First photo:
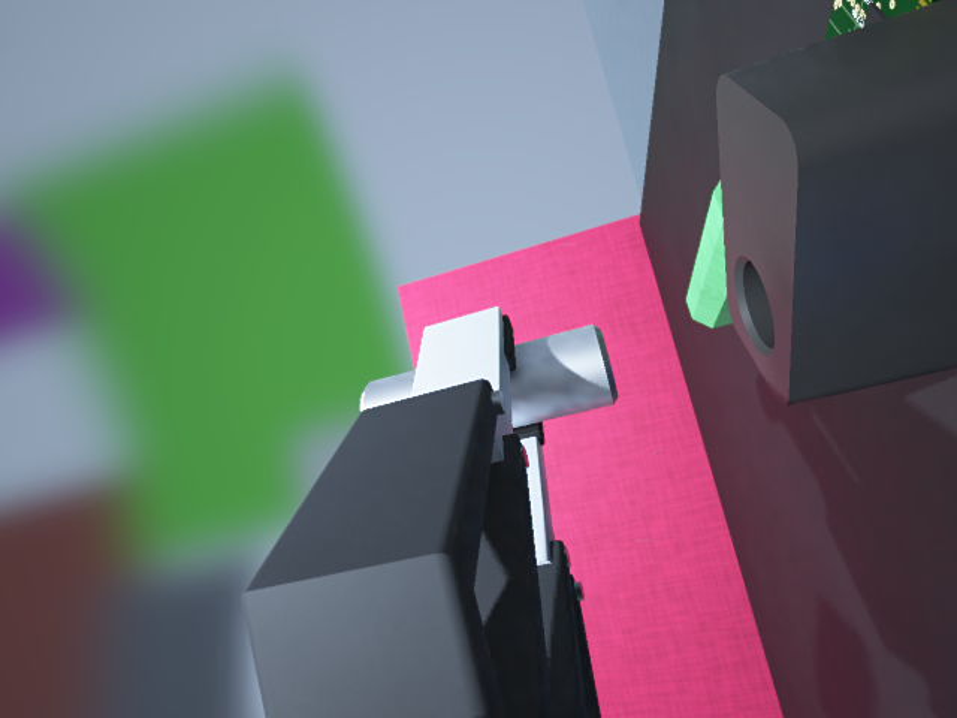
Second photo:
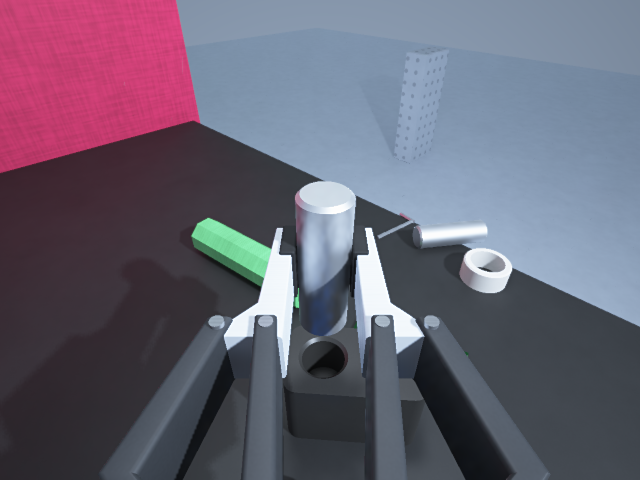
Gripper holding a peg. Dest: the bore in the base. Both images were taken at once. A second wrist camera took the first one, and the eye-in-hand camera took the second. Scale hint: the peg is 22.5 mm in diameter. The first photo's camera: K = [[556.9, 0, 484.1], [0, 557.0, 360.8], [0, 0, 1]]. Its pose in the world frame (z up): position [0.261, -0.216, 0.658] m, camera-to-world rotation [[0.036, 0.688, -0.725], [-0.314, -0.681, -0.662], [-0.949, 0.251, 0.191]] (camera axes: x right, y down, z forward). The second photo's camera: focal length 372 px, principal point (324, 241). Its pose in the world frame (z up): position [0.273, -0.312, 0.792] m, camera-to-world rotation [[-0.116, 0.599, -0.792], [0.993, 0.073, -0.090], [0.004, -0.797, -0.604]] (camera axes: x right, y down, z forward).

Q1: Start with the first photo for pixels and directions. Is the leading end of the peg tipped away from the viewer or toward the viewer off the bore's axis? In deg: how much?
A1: 0 degrees

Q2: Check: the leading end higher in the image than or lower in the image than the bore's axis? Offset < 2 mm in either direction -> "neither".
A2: Lower

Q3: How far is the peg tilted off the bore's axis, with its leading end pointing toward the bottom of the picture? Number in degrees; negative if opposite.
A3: +1

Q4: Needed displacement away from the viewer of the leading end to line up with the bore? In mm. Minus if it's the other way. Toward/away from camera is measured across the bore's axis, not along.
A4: +6.1
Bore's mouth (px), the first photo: (753, 306)
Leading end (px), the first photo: (609, 363)
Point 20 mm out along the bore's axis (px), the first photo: (677, 326)
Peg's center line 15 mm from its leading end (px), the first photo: (555, 376)
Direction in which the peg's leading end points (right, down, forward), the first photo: [0.95, -0.24, -0.19]
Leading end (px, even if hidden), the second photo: (322, 319)
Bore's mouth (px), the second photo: (323, 356)
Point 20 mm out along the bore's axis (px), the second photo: (323, 333)
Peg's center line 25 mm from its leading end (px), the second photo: (323, 281)
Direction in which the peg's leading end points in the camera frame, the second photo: [-0.02, 0.80, 0.60]
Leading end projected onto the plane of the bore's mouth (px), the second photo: (322, 369)
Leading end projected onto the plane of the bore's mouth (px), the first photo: (765, 323)

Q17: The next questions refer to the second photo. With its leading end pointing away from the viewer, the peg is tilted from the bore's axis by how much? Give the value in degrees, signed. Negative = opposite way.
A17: 0
